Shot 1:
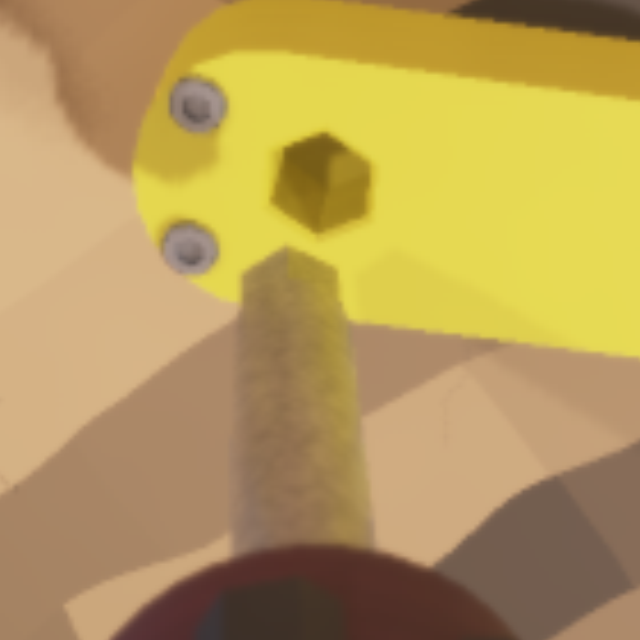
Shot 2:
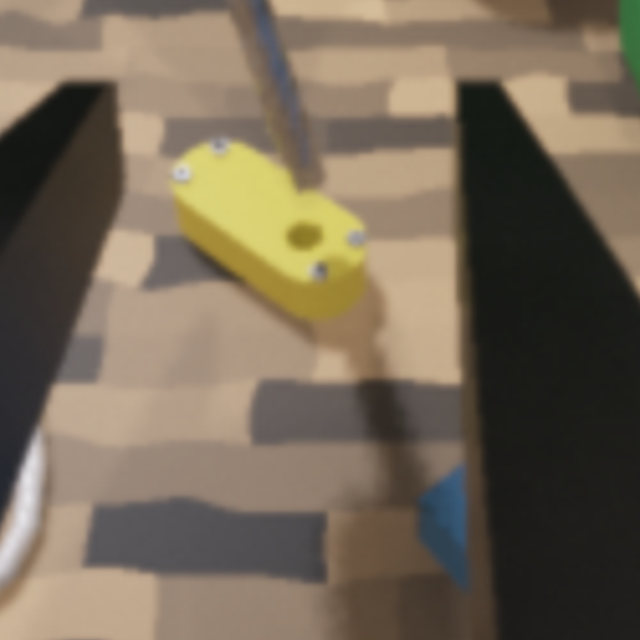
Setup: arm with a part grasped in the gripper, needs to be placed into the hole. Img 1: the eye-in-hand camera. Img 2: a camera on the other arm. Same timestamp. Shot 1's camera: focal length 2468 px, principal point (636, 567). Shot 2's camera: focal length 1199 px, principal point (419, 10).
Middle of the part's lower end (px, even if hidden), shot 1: (290, 295)
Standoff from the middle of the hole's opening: 18.5 mm
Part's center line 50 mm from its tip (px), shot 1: (303, 536)
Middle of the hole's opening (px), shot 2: (304, 235)
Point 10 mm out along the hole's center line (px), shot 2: (303, 209)

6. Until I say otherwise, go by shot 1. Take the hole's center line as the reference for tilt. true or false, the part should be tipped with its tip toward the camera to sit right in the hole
true

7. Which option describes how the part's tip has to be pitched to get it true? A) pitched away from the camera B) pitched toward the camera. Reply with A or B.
B
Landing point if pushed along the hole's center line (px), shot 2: (310, 231)
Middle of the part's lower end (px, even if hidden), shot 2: (308, 181)

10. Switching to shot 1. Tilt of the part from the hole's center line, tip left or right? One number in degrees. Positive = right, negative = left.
-5

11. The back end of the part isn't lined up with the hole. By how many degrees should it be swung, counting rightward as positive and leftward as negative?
-5°
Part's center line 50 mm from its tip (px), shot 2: (258, 31)
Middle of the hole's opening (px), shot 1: (319, 186)
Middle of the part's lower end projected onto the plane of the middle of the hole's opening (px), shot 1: (314, 205)

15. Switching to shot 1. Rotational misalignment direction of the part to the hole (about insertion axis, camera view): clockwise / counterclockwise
counterclockwise

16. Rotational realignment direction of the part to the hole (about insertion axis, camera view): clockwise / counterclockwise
clockwise
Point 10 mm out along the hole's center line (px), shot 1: (306, 232)

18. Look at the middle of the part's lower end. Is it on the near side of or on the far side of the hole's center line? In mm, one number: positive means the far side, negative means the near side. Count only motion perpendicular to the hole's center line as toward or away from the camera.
1.9

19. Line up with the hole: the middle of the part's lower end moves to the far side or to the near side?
Near side

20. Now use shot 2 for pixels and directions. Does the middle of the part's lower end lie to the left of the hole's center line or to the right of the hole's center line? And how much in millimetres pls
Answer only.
Right, 1.6 mm
